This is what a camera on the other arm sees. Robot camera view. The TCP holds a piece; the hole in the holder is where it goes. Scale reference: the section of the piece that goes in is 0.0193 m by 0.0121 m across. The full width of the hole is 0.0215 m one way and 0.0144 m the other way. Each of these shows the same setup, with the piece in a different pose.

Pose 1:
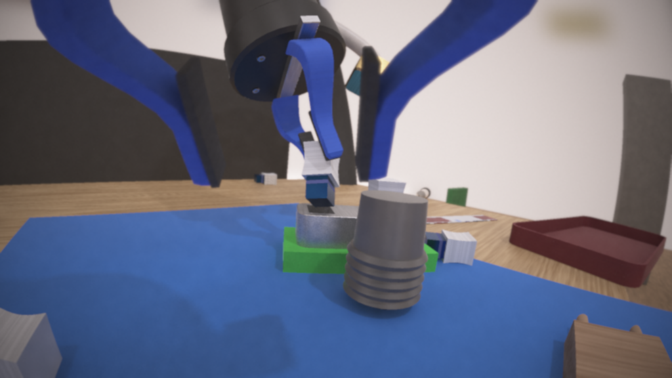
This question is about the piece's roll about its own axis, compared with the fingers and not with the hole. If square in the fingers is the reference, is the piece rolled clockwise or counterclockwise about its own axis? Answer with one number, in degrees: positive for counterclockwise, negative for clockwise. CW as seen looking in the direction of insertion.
-30
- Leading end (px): [320, 202]
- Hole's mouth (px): [320, 209]

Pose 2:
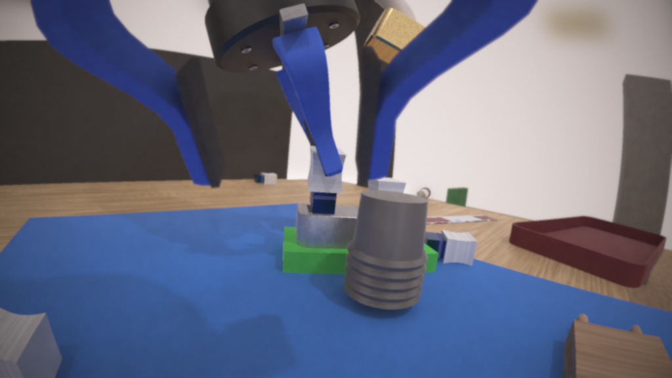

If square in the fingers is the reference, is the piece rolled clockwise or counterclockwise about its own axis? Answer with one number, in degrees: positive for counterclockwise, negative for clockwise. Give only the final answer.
0
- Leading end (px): [321, 208]
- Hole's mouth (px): [320, 209]

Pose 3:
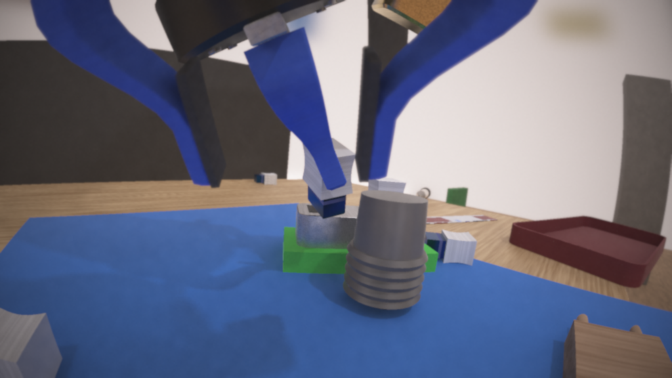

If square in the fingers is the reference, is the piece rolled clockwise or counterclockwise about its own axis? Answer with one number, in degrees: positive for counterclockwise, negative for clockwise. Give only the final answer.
19
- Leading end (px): [325, 207]
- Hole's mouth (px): [320, 209]

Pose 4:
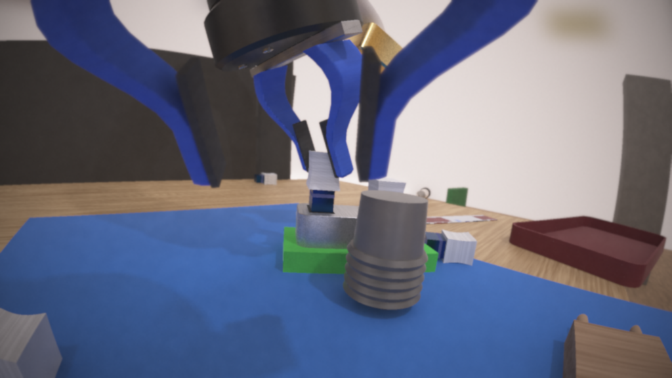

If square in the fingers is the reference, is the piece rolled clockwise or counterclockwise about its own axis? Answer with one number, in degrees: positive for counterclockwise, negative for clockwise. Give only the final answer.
-27
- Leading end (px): [320, 208]
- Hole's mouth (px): [320, 209]

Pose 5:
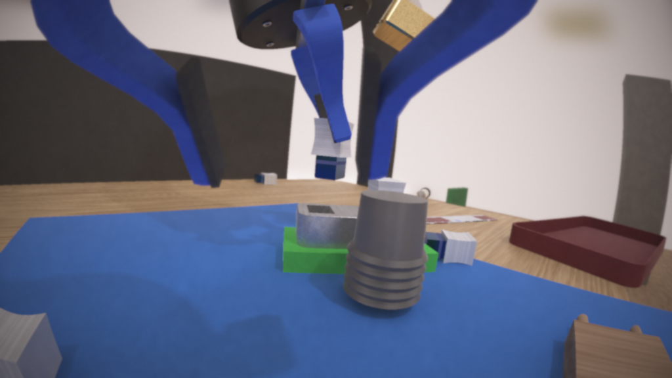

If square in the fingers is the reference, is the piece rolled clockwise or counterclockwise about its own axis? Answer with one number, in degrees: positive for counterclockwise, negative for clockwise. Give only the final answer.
-27
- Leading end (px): [330, 178]
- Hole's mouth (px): [320, 209]

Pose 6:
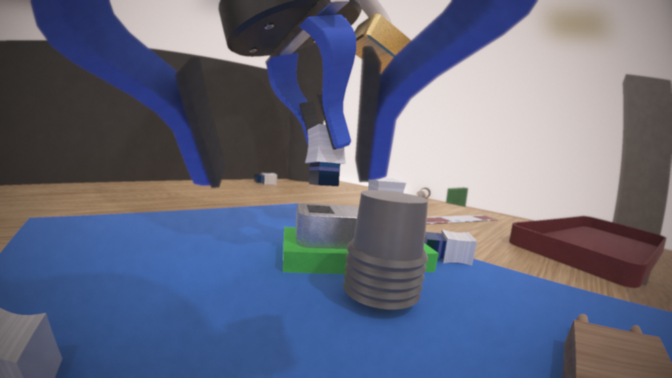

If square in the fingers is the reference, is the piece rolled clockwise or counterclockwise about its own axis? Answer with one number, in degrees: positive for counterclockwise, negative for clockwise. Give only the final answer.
-8
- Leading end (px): [323, 185]
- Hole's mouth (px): [320, 209]

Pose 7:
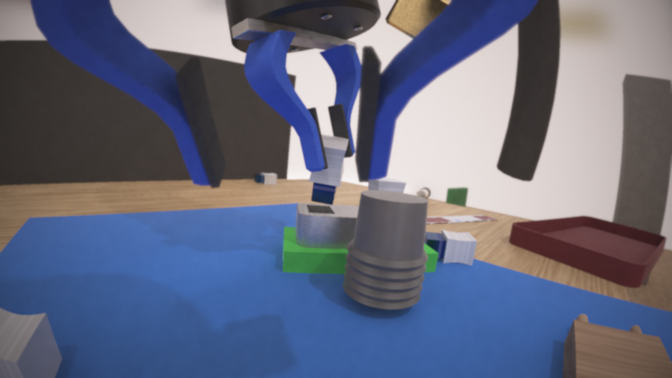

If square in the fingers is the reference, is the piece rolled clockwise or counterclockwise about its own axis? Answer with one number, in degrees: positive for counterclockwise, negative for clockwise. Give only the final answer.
24
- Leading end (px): [324, 196]
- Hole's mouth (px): [320, 209]

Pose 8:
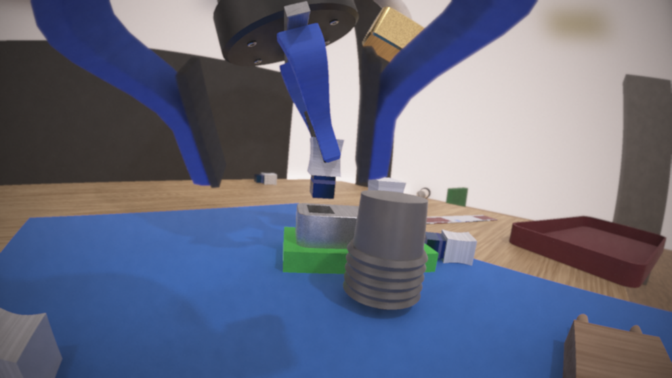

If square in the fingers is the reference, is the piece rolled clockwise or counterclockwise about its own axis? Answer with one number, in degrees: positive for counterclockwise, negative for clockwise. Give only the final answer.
0
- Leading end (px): [321, 195]
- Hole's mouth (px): [320, 209]
